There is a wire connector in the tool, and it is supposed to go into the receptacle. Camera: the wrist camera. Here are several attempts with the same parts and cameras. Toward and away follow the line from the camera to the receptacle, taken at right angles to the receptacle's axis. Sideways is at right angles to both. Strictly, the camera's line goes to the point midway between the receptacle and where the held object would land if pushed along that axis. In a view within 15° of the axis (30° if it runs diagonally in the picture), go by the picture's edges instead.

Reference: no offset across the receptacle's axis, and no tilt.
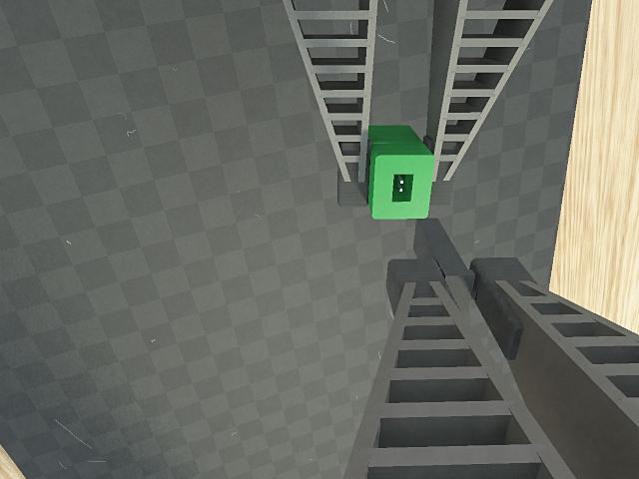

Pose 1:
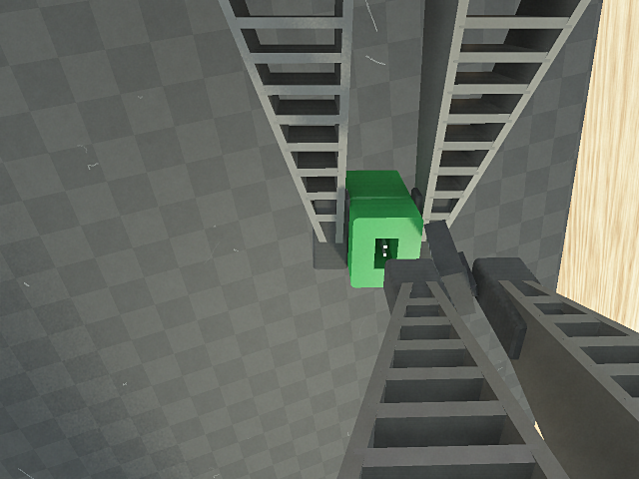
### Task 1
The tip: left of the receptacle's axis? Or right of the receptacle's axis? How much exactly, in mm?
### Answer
right, 13.0 mm

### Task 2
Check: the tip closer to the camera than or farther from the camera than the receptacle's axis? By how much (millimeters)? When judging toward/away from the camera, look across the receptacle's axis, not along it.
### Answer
closer, 0.6 mm

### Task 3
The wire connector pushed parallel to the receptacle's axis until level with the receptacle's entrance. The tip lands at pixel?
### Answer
(435, 231)

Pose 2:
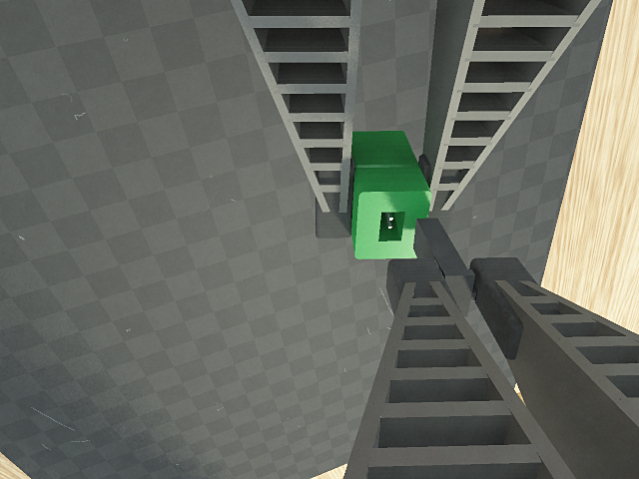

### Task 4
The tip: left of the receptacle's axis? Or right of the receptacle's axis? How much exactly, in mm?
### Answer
right, 7.0 mm

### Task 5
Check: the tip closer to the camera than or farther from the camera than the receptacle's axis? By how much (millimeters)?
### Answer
farther, 2.8 mm

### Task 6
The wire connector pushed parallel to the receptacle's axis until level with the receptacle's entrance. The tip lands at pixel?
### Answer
(422, 226)

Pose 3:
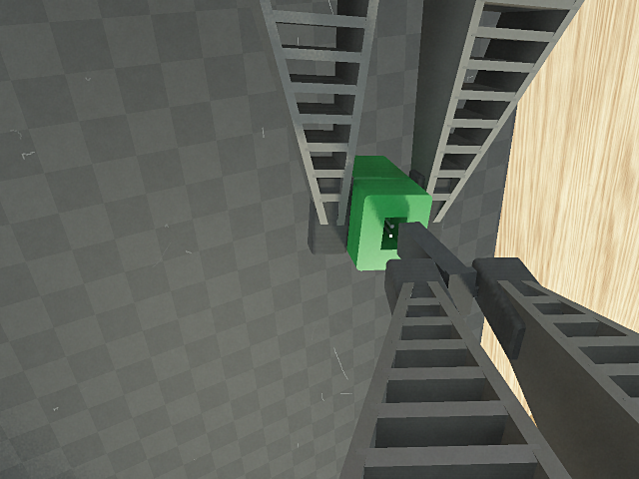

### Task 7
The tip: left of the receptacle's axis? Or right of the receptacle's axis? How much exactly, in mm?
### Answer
right, 1.9 mm

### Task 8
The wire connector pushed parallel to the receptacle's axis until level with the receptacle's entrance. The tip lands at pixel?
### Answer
(403, 232)

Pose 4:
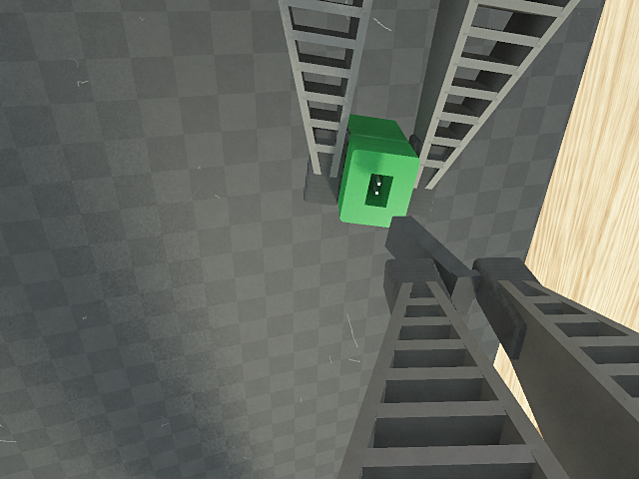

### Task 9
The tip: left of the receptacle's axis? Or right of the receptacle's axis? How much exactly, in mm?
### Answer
right, 1.0 mm

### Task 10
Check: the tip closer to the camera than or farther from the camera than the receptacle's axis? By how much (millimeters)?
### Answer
farther, 5.3 mm

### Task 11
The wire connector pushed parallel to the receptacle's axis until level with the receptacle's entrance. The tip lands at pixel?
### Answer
(388, 207)
